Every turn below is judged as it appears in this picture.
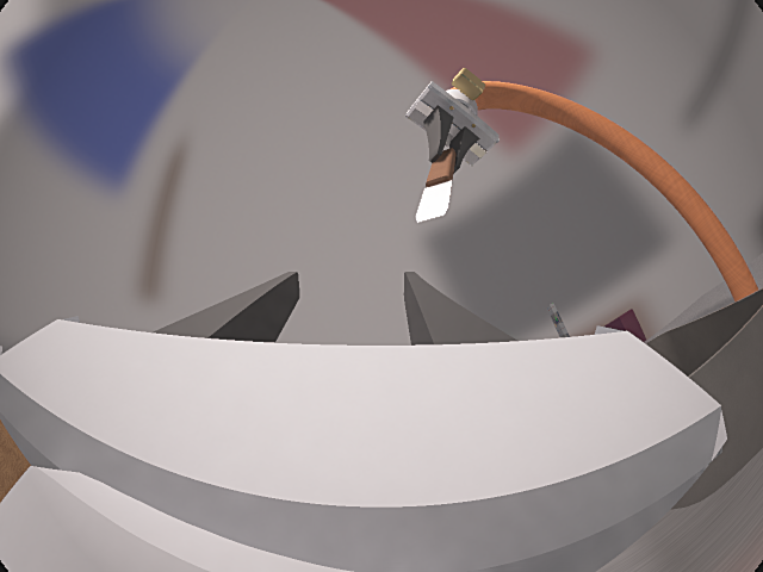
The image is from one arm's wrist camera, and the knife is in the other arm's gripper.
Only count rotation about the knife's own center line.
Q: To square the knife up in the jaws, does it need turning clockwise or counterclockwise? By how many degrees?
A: Counterclockwise, 29°
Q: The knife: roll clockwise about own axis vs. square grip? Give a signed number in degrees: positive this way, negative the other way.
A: 29
